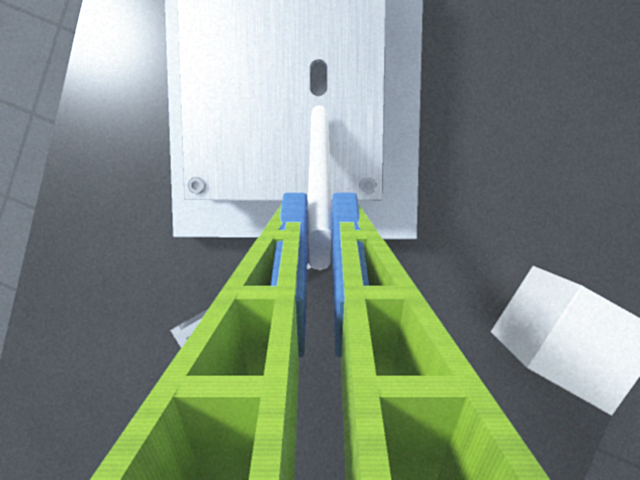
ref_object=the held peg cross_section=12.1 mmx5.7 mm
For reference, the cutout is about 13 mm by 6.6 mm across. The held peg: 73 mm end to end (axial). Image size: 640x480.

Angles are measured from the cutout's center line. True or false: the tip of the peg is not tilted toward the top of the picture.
False
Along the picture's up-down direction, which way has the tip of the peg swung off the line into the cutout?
Upward
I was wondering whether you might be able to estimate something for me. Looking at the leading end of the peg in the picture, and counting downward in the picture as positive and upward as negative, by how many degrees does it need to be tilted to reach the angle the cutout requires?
+31°
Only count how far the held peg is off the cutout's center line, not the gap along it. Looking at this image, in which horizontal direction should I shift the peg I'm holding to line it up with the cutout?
To the left.
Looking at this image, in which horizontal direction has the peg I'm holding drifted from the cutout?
To the right.
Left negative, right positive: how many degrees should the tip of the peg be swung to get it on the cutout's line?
4°
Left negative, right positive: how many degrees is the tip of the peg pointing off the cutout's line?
-4°
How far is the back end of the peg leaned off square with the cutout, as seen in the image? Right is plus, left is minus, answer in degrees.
4°
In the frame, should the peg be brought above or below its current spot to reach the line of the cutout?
Above
